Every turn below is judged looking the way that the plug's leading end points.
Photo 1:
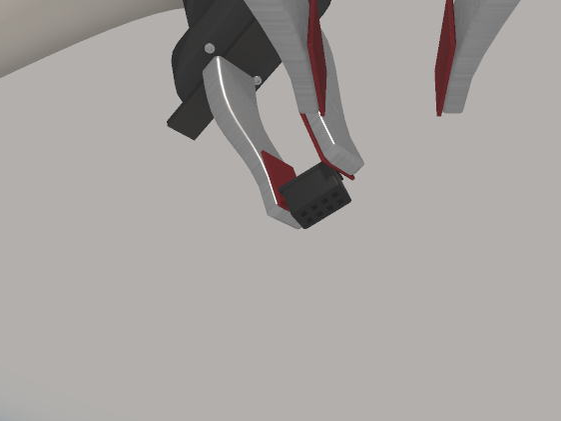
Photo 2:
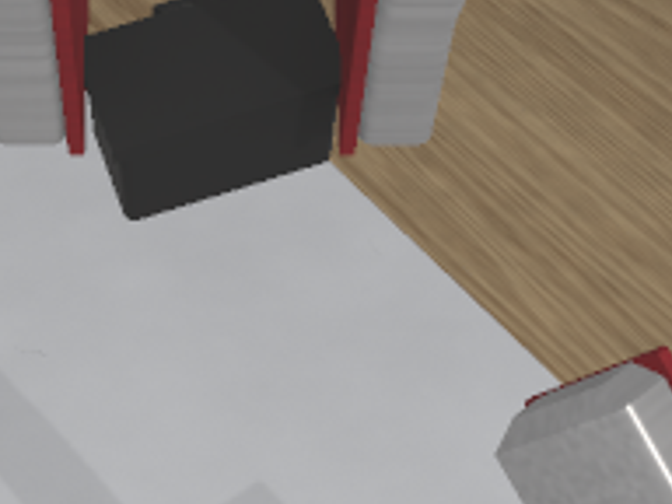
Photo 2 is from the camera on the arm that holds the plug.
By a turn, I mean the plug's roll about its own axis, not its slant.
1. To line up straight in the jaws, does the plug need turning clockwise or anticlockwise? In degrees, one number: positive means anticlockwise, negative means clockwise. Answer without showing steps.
-18.9
